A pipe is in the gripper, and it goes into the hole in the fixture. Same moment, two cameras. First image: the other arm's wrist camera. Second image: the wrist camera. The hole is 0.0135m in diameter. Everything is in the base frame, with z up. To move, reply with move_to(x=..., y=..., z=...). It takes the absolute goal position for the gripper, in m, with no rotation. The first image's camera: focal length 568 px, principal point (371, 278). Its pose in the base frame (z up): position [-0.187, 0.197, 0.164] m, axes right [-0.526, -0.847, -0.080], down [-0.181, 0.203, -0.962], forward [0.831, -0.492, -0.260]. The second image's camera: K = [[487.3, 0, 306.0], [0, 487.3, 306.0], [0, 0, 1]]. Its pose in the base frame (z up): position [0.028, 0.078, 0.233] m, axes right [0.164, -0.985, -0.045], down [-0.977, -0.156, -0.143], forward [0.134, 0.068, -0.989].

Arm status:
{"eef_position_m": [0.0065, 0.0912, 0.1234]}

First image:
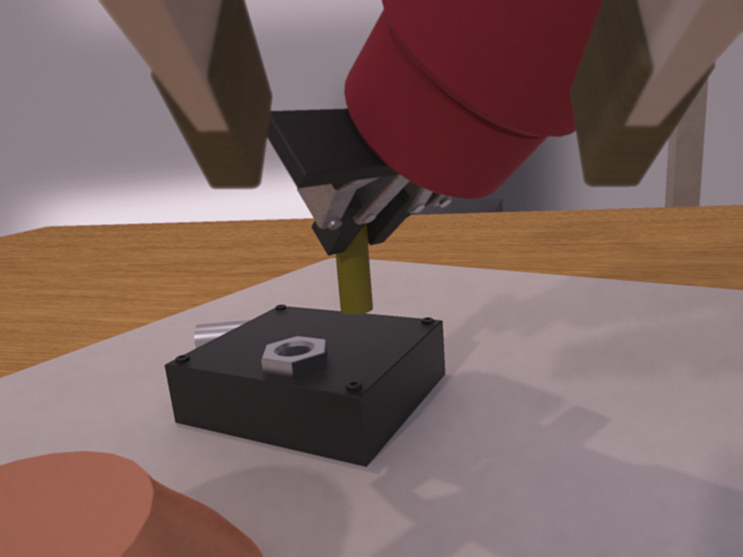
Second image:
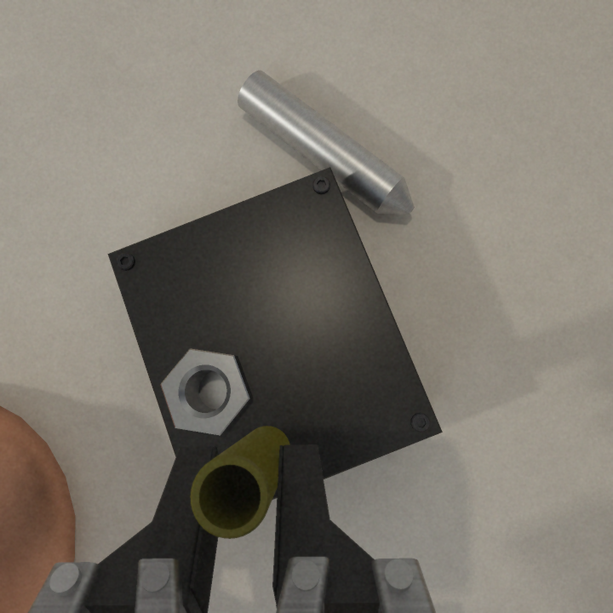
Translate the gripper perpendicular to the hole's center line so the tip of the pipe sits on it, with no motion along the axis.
move_to(x=0.0185, y=0.1151, z=0.1234)
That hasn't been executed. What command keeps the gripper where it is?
move_to(x=0.0065, y=0.0912, z=0.1234)
